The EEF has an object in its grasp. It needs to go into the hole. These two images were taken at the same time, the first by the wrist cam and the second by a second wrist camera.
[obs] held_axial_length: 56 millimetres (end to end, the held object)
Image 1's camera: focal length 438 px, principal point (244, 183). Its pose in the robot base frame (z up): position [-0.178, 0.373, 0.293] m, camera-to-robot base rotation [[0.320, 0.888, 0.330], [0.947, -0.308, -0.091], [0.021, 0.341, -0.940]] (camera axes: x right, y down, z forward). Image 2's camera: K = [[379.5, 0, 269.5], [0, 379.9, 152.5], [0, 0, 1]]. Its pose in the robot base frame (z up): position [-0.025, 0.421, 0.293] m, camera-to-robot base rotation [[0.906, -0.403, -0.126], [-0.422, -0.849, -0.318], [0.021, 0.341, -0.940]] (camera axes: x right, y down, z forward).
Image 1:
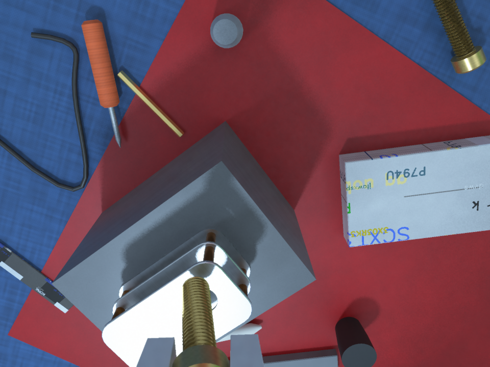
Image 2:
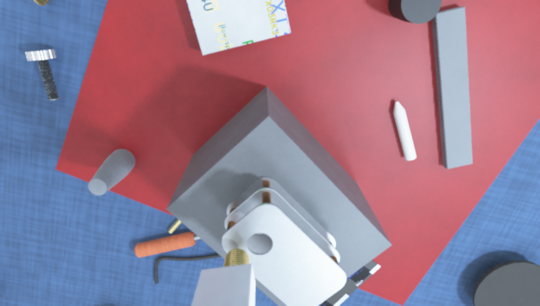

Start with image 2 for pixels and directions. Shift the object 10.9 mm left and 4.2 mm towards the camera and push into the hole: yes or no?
No. That move goes the wrong way. Swing the object's back end 6.8° away from the camera, pivoting on its tip. Shift the object 10.9 mm right and 4.2 mm towards the camera. Then push it straight in.
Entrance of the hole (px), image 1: (203, 300)
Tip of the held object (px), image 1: (195, 287)
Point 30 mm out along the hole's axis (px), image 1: (197, 347)
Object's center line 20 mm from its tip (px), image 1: (197, 317)
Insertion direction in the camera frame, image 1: [-0.02, -0.34, 0.94]
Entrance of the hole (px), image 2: (259, 244)
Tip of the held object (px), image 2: (237, 258)
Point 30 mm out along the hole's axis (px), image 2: (259, 283)
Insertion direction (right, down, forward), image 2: [-0.02, -0.34, 0.94]
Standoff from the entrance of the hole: 7.2 mm
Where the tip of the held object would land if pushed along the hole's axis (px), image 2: (238, 250)
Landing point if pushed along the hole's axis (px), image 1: (197, 278)
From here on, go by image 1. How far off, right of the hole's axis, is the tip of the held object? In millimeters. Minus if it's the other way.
-3.9
